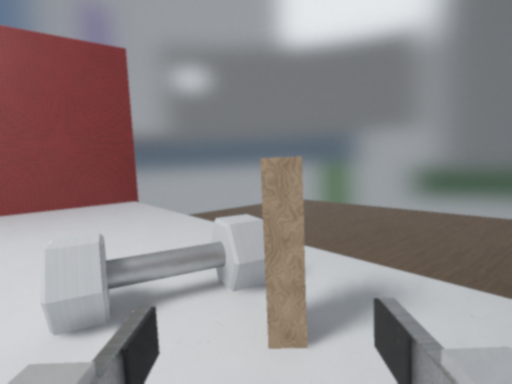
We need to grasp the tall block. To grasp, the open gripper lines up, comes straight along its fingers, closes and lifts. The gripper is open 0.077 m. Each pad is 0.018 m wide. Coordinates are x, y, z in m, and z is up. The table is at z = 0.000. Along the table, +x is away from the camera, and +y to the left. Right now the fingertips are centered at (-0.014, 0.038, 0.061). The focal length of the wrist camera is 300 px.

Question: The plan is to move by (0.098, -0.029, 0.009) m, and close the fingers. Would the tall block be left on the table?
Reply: No.

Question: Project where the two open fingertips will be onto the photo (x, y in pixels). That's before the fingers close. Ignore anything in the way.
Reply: (246, 235) and (359, 231)

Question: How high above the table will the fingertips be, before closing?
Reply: 0.069 m
